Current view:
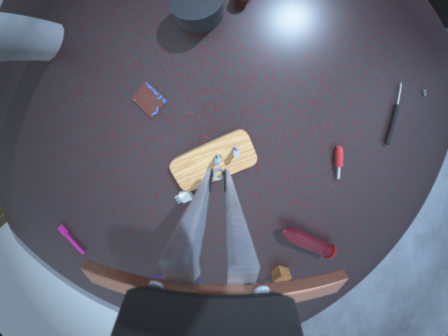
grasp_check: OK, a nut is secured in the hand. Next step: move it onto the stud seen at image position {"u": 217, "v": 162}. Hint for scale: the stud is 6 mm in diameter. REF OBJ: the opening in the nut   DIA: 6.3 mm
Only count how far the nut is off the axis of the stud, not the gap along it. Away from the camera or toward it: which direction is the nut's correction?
Toward the camera.

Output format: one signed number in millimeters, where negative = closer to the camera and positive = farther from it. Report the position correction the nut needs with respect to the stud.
-8.0
